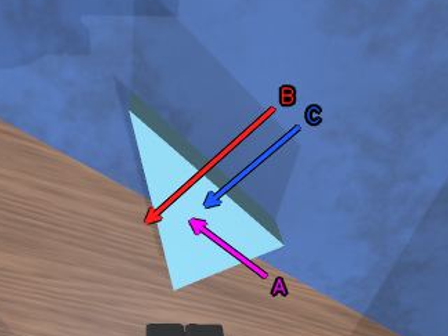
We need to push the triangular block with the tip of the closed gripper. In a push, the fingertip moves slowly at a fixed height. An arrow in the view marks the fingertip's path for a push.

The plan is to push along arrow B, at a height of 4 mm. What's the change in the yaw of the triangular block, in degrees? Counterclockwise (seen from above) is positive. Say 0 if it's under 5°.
54
